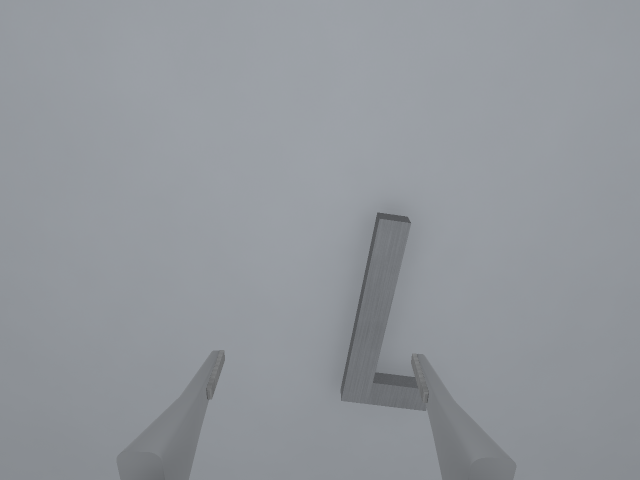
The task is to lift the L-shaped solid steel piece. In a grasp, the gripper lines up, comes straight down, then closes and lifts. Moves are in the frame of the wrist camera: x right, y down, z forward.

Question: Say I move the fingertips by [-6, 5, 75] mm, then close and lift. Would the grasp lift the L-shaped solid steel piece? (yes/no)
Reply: no
